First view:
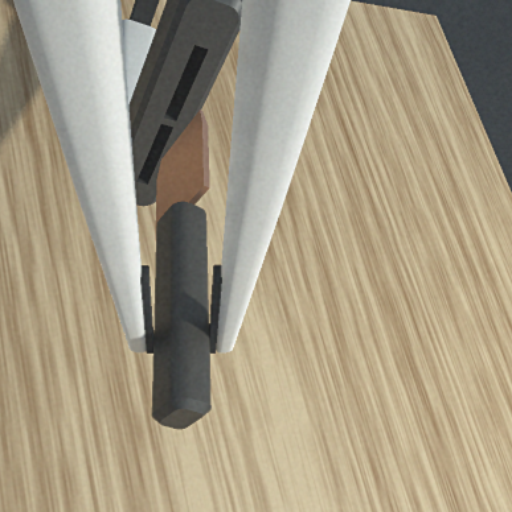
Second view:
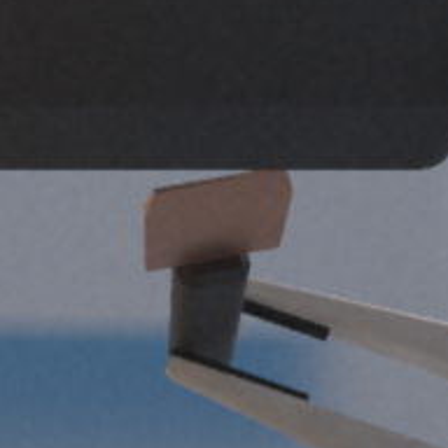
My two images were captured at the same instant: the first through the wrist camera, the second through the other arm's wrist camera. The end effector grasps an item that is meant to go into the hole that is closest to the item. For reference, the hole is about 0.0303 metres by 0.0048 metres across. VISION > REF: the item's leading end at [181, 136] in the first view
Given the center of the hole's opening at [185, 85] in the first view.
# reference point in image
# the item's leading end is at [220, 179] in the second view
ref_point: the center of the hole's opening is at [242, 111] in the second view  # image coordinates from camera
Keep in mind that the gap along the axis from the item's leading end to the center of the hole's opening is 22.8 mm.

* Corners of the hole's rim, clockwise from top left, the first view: [194, 44], [208, 49], [176, 121], [163, 117]
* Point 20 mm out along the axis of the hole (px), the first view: [185, 125]
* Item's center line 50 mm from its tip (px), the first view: [181, 257]
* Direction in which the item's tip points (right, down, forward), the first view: [0.02, -0.86, 0.51]
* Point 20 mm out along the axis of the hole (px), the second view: [234, 169]
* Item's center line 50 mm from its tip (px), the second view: [208, 284]
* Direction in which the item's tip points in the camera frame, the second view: [0.00, -0.49, -0.87]
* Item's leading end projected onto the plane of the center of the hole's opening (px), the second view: [228, 114]
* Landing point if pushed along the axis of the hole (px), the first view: [181, 90]

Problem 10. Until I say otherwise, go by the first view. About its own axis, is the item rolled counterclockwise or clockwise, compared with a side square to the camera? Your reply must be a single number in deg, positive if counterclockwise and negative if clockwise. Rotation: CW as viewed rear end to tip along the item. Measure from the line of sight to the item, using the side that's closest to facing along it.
-32

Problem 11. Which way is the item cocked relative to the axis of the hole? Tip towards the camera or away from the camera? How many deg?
0°

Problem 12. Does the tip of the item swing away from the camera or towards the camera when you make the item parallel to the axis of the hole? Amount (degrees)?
0°

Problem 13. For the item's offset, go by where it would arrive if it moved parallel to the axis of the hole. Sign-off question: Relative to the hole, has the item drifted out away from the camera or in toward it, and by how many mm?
Out away from the camera, 1.8 mm

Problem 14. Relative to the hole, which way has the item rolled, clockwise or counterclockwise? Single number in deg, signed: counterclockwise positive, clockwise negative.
-11

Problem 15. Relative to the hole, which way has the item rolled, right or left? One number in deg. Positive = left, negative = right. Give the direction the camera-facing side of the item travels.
-11

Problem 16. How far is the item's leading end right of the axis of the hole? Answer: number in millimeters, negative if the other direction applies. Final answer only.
-1.3

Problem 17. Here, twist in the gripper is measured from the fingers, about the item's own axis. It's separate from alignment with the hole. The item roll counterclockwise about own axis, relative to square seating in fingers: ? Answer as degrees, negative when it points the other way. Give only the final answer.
-32
